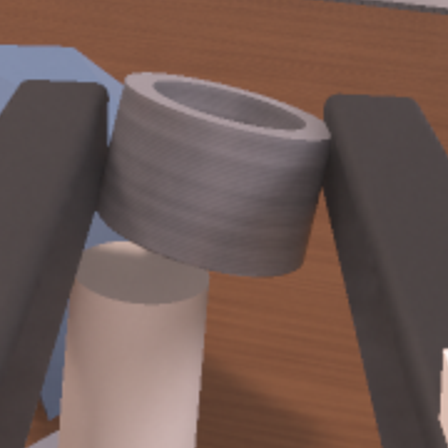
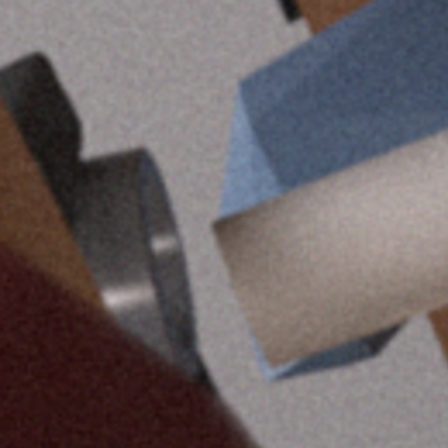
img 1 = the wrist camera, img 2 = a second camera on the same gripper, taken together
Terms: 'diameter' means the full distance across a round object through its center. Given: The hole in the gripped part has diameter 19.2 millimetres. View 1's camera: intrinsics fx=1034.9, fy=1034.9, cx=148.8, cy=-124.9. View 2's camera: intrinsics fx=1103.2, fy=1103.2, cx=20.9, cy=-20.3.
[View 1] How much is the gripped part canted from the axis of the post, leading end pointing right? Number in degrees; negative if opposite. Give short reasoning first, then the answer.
Leading end at [198, 231]
10 mm back along its center line: [217, 150]
If it were straight, that would be at [205, 150]
The difference has a component of 12.6 px right
At about 8.31 px/mm, that's 12.6 / 8.31 = 1.5 mm
Its tail end leans asin(1.5 / 10) = 9° that way, so its leading end points left
So: -9
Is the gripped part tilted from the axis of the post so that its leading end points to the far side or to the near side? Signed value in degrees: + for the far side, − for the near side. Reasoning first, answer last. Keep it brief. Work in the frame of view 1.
Leading end at [198, 231]
10 mm back along its center line: [217, 150]
If it were straight, that would be at [205, 150]
The difference has a component of 2.5 px to the far side
At about 2.75 px/mm, that's 2.5 / 2.75 = 0.9 mm
Its tail end leans asin(0.9 / 10) = 5° that way, so its leading end points to the near side
So: -5
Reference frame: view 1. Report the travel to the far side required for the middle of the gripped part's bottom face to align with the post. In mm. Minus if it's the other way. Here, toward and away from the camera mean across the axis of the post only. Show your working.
View 1: leading end at [198, 231], post at [140, 270]
View 2: leading end at [169, 260], post at [241, 293]
Let g be the gap along the axis, d the offset away from view 1's camera, and s the offset to the right in view 1
s ≈ 6.6 mm
In view 1 it looks 5.0 mm out along the axis: 0.91 g + 0.42 d - 0.01 s = 5.0
In view 2 it looks 6.0 mm out along the axis: 1.0 g - 0.06 d + 0.02 s = 6.0
Solving: g = 5.8 mm, d = -0.6 mm
So: 0.6
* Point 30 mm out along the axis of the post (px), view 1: [160, 28]
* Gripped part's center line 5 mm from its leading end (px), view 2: [126, 268]
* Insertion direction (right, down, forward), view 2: [0.91, -0.39, -0.14]
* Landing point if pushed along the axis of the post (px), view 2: [218, 241]
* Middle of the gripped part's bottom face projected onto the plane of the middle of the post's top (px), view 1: [194, 277]
